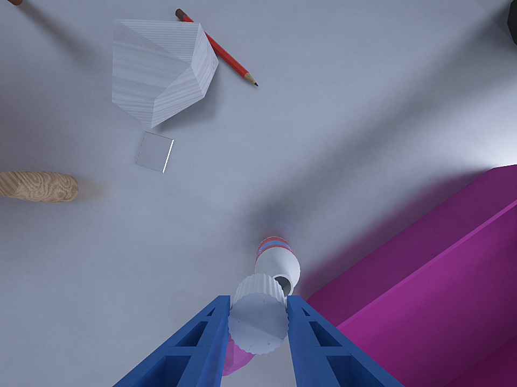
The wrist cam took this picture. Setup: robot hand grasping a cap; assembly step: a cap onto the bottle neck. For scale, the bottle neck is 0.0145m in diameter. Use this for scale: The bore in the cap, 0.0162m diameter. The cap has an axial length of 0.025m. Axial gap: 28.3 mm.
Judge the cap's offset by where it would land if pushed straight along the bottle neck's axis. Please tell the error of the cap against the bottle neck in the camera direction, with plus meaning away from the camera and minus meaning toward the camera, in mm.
-4.7 mm
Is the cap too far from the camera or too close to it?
Too close to the camera, by 4.7 mm.
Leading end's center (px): [259, 297]
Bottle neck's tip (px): [280, 287]
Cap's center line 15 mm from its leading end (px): [258, 311]
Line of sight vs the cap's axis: 19.2°
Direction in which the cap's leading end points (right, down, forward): [0.03, 0.04, 1.00]
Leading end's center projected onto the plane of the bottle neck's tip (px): [260, 279]
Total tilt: 0.0°
